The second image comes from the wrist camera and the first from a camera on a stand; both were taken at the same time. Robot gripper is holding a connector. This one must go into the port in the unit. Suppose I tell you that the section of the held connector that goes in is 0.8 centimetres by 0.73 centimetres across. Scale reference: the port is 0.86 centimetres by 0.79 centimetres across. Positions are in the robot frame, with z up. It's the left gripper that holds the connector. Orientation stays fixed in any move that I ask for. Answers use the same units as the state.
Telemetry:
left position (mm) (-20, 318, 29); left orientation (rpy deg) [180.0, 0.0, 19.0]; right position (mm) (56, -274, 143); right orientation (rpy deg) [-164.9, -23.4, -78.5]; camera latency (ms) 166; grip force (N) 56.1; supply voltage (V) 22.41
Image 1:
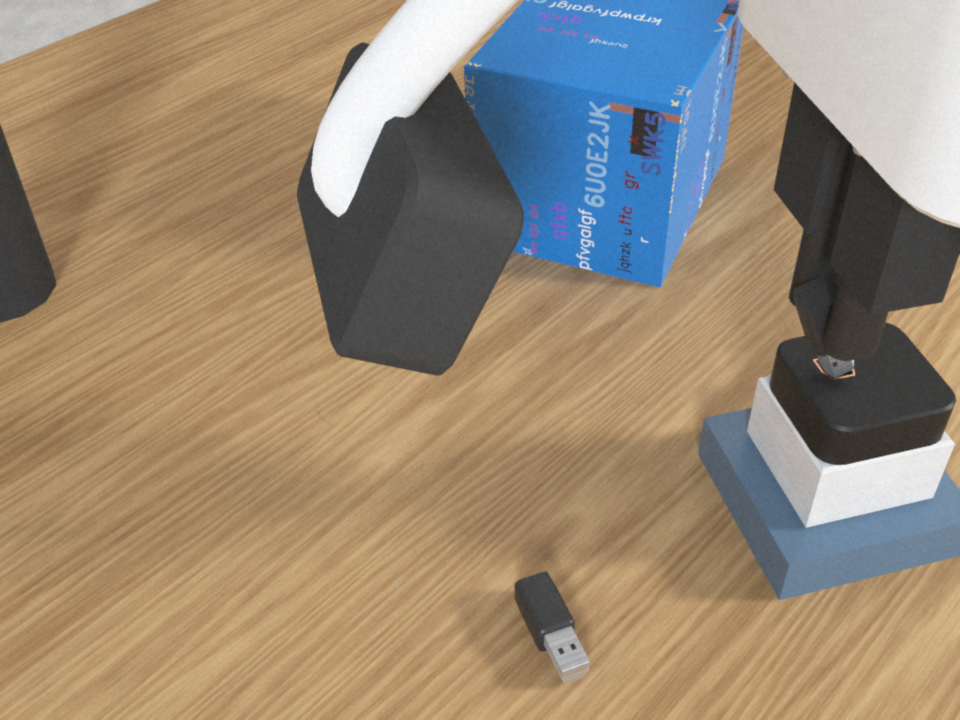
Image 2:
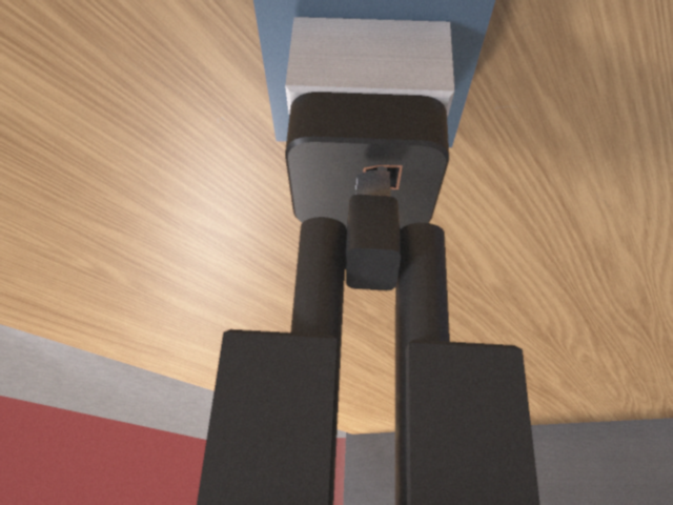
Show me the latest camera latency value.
166 ms
